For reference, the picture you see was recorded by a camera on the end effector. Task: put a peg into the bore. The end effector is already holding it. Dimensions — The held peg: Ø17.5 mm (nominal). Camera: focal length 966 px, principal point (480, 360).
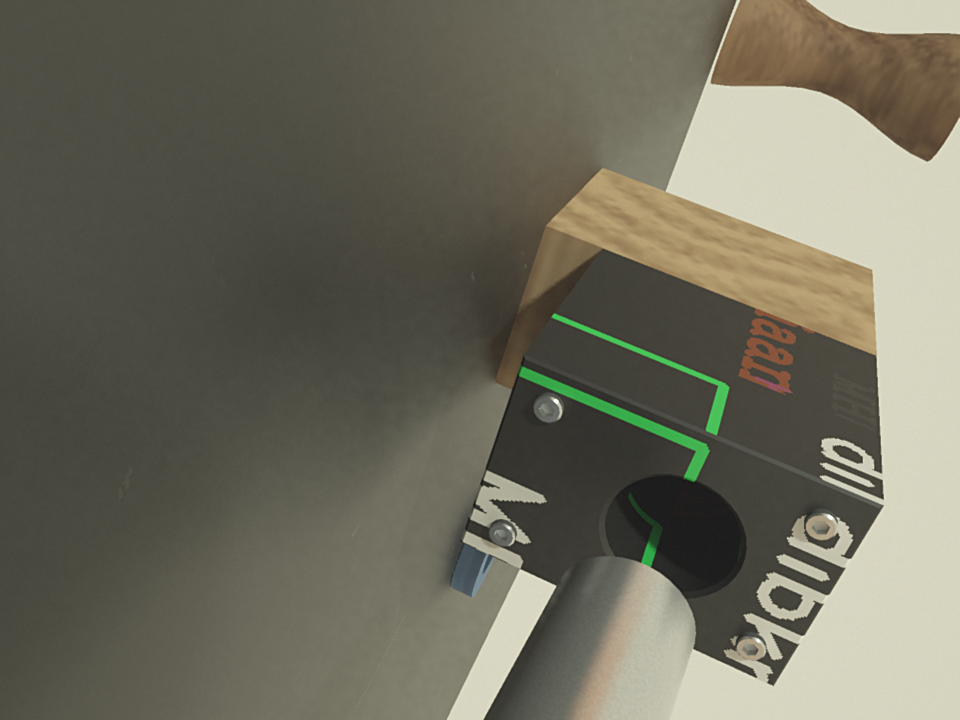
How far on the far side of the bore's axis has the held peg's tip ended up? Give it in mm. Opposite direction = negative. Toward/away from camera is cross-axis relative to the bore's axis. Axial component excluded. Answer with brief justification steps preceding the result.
Leading end at (626, 608), bore at (670, 538)
Gap along the axis ≈ 15.3 mm
Pushed straight in, it lands at (649, 538)
Its miss has a component of 7.5 px away from the camera
Scale that way ≈ 6.11 px/mm
Offset = 7.5 / 6.11 = 1.2 mm
=> +1.2
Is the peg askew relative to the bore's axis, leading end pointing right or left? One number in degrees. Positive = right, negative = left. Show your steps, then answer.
Leading end at (626, 608)
10 mm back along its center line: (604, 661)
If it were straight, that would be at (609, 663)
The difference has a component of 5.2 px left
At about 9.08 px/mm, that's 5.2 / 9.08 = 0.6 mm
Its rear end leans asin(0.6 / 10) = 3° that way, so its leading end points right
=> +3
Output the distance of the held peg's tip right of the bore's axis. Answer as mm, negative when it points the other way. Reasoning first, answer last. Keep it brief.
Leading end at (626, 608), bore at (670, 538)
Gap along the axis ≈ 15.3 mm
Pushed straight in, it lands at (649, 538)
Its miss has a component of 20.1 px left
Scale that way ≈ 7.63 px/mm
Offset = 20.1 / 7.63 = 2.6 mm
=> -2.6
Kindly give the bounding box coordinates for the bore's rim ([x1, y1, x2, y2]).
[604, 478, 741, 594]
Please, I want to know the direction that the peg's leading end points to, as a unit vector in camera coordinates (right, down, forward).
[0.39, -0.39, 0.84]
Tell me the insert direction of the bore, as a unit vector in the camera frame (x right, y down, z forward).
[0.33, -0.40, 0.86]
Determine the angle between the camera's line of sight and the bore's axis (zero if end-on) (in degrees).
35
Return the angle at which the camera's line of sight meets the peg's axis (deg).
40
